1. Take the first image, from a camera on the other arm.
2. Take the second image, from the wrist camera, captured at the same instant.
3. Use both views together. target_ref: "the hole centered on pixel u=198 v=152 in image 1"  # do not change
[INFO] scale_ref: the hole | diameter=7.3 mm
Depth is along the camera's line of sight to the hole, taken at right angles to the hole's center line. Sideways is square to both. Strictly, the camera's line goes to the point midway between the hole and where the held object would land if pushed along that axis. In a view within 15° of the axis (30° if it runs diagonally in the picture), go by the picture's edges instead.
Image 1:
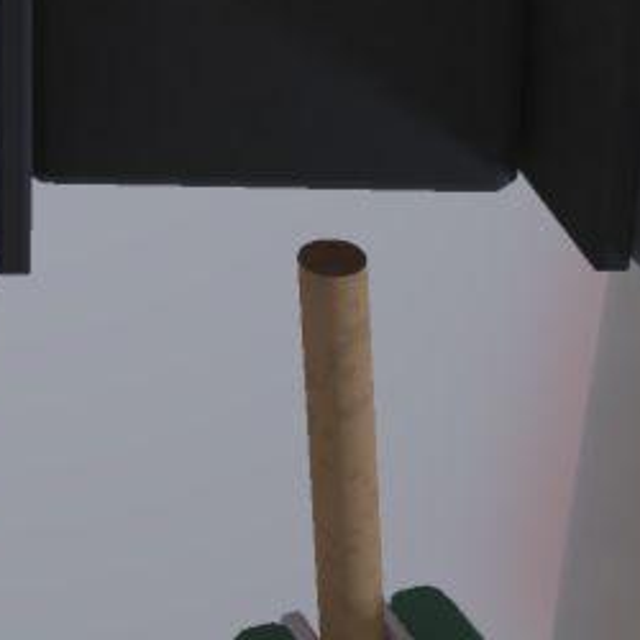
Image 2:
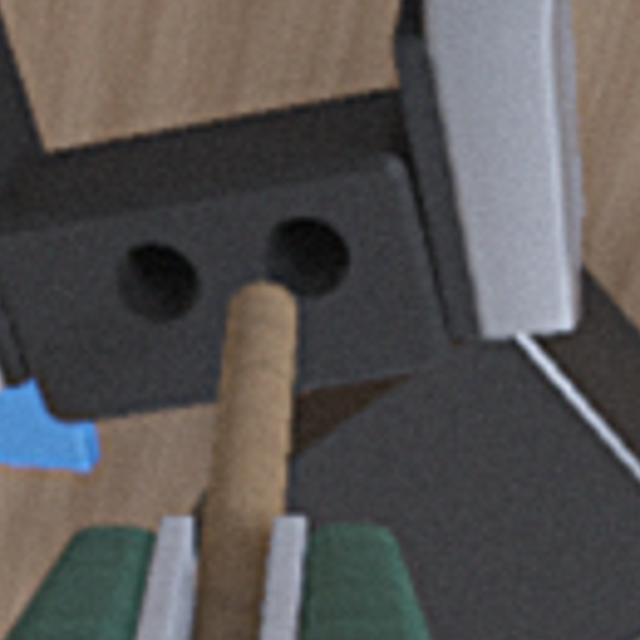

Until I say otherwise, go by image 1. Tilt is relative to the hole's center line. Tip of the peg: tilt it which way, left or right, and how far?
4.3° to the right
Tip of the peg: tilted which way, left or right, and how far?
4.3° to the left
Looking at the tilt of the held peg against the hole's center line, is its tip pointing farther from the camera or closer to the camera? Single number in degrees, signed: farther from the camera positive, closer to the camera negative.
-6.9
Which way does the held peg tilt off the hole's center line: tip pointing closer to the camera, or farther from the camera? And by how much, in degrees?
closer, 6.9°
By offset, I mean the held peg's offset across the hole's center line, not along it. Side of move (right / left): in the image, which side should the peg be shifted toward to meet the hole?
Left
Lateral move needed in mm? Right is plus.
-10.3 mm
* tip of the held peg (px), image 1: [332, 257]
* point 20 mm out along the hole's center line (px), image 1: [194, 395]
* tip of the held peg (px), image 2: [262, 312]
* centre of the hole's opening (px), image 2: [157, 282]
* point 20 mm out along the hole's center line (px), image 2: [101, 398]
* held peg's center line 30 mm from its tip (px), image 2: [240, 545]
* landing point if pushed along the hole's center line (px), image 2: [280, 266]
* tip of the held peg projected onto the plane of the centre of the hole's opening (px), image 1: [334, 153]
